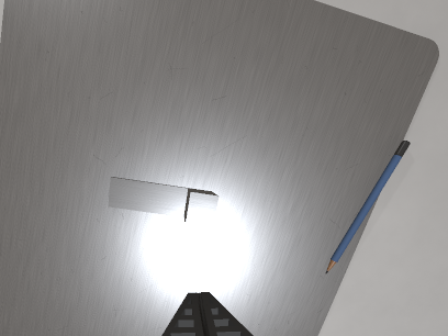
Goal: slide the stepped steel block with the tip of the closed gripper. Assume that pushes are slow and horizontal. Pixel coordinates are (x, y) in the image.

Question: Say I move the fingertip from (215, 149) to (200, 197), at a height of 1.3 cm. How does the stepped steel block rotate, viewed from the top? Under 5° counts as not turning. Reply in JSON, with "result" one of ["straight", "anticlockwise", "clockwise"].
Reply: {"result": "clockwise"}
